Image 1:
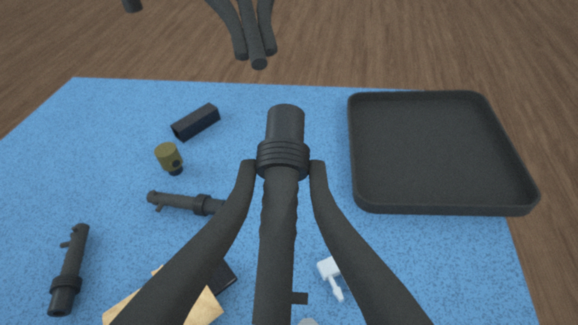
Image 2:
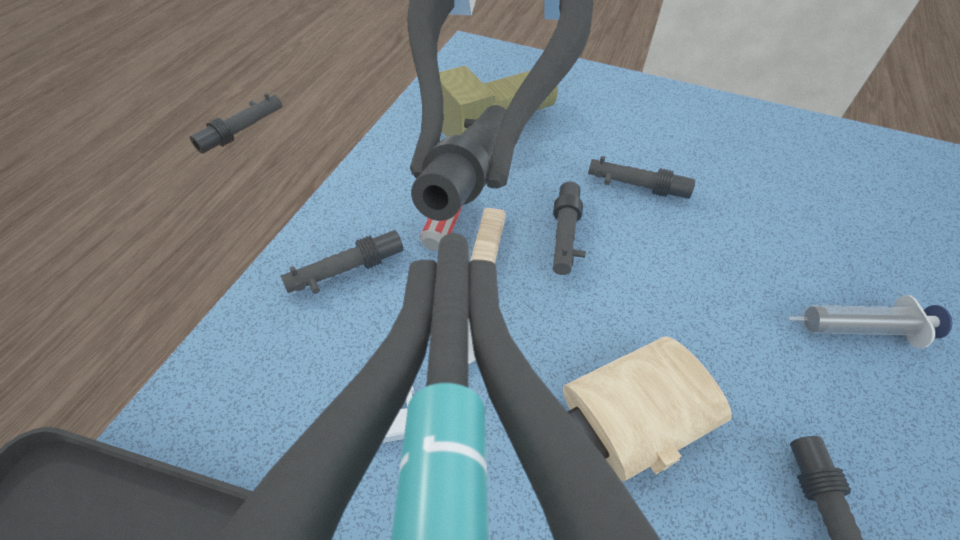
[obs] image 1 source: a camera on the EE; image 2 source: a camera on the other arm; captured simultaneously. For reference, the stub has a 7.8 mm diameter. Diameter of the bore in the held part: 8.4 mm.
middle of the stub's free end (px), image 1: [259, 64]
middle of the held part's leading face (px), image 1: [286, 114]
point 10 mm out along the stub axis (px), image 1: [263, 80]
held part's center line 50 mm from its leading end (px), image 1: [278, 229]
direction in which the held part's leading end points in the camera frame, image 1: [0.06, -0.90, 0.43]
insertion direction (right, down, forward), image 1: [-0.22, -0.87, 0.44]
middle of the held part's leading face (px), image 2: [435, 197]
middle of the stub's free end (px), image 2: [453, 245]
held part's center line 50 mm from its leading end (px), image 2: [477, 143]
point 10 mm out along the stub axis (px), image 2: [454, 226]
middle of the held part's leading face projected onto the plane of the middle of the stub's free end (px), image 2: [429, 249]
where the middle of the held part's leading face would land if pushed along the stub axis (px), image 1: [272, 63]
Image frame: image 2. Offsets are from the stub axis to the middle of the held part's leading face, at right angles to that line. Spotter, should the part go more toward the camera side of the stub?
Yes
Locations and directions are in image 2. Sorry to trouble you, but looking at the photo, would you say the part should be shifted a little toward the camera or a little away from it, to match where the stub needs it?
toward
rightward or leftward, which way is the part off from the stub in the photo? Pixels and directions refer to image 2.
leftward
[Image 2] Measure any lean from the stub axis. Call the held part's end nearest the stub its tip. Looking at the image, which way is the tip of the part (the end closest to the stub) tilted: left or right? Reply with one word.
left
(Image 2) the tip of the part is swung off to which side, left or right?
left
